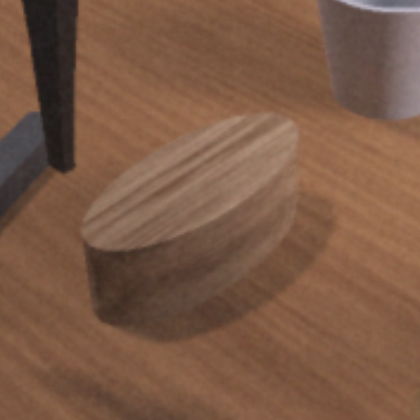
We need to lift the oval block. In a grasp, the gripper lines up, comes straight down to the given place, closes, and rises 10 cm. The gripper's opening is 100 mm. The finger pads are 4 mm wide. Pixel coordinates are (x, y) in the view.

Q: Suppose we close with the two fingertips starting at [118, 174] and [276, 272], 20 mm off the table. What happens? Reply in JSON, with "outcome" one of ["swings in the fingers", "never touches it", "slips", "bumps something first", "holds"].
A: {"outcome": "holds"}
